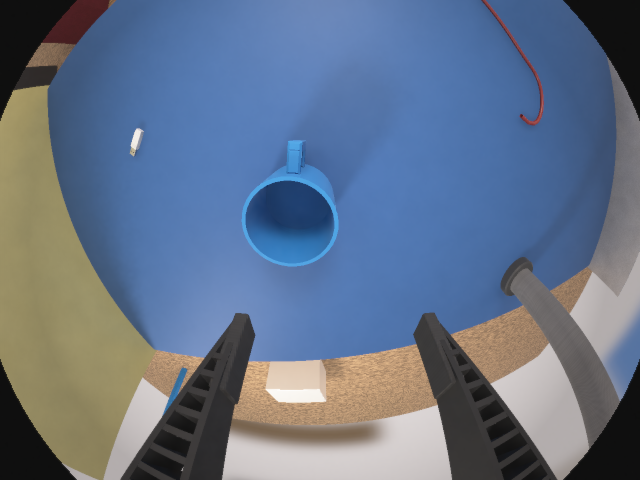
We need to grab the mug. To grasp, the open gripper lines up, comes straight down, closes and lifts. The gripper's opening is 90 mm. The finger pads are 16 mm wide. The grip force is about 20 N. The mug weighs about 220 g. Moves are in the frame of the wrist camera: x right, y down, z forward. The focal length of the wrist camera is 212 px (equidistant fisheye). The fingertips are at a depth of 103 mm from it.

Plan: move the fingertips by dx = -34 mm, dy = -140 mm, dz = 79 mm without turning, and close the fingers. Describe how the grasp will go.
It's held firmly, and lifts cleanly.

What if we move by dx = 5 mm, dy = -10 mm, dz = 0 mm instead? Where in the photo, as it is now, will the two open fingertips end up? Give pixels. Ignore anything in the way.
[260, 308] and [427, 307]

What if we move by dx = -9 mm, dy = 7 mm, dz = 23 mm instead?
[250, 320] and [388, 322]
